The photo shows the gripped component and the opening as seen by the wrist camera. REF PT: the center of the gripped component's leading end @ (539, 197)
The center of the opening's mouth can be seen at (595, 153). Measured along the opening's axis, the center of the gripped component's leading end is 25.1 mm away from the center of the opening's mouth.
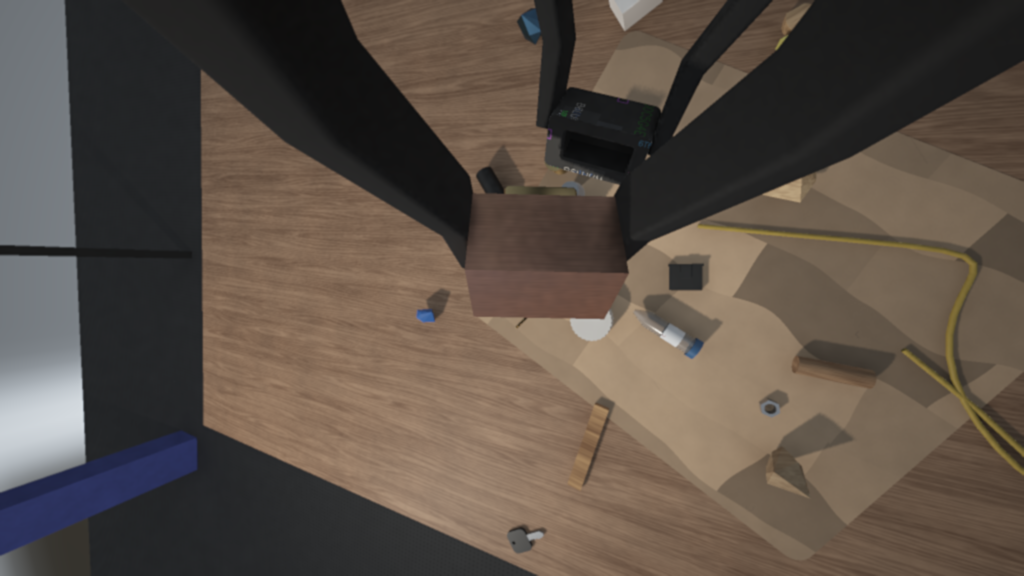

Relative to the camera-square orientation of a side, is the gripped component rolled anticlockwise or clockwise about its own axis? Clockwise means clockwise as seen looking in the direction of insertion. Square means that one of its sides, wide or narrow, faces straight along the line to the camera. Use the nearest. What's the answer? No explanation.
Clockwise
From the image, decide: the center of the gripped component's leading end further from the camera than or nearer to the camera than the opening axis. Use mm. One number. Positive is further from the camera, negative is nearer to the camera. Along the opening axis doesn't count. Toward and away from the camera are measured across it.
9.4
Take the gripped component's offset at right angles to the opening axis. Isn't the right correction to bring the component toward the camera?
Yes
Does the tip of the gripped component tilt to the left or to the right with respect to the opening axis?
Left
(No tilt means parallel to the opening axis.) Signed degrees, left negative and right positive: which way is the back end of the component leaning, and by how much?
+21°
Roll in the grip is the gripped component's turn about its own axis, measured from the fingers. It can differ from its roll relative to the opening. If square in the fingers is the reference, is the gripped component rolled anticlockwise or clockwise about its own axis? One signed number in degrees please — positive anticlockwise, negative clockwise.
0
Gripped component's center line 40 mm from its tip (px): (542, 287)
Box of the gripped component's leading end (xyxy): [506, 185, 574, 208]
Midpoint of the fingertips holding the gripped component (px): (539, 243)
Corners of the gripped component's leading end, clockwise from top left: (506, 185), (574, 187), (570, 208), (506, 206)
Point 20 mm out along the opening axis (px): (581, 185)
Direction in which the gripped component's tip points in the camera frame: [0.01, -0.86, 0.51]
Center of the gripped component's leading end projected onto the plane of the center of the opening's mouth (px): (560, 158)
